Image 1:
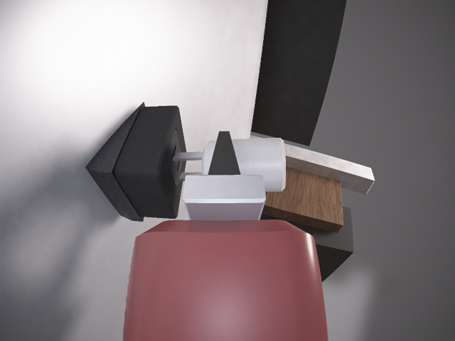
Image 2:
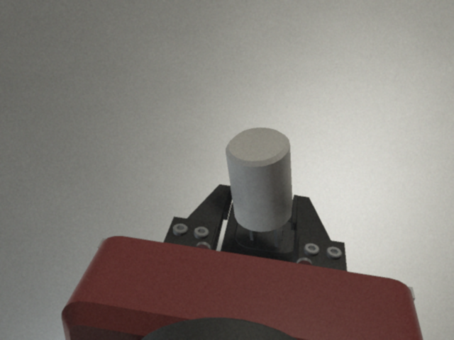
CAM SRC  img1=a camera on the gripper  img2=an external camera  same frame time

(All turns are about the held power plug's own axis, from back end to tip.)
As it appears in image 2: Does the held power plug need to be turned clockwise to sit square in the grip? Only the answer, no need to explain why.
No
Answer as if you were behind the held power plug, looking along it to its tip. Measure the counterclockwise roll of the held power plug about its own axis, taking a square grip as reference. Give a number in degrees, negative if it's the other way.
-17.3
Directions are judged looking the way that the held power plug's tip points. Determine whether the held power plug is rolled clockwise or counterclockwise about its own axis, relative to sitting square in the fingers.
Clockwise
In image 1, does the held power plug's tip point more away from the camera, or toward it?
Away
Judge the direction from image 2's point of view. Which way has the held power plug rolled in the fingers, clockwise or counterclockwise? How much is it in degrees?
Clockwise, 17.3°
